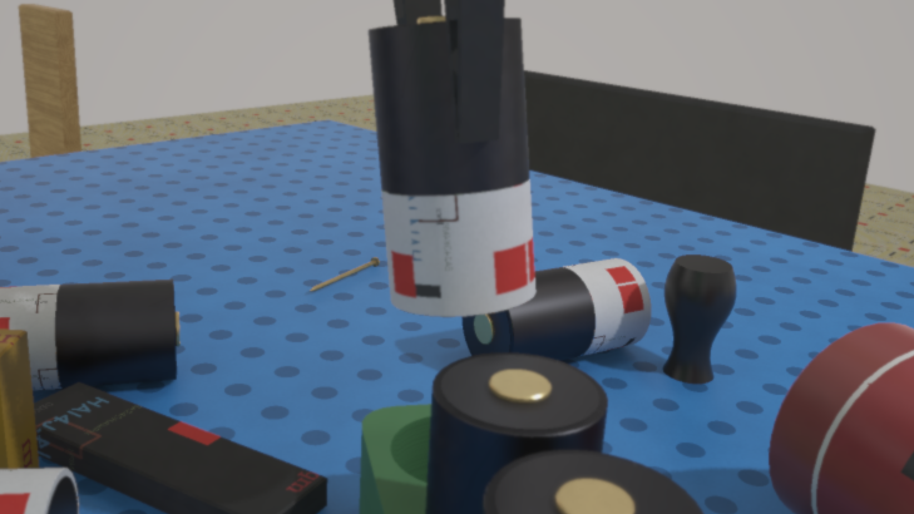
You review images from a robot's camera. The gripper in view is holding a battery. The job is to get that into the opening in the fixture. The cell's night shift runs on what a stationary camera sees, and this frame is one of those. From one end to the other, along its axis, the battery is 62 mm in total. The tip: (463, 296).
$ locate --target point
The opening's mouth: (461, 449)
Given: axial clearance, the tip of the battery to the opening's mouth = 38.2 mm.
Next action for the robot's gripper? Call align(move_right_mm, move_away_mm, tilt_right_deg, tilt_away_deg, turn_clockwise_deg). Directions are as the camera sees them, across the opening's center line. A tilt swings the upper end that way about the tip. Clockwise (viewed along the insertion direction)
align(1.9, -2.0, 7, -6, 0)
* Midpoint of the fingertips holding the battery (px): (451, 134)
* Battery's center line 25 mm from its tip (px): (455, 188)
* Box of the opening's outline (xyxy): [390, 414, 532, 490]
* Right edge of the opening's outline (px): (532, 454)
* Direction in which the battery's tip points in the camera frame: [0.07, 0.98, 0.19]
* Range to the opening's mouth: 22.3 cm
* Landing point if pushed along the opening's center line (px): (453, 444)
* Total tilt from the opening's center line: 9.2°
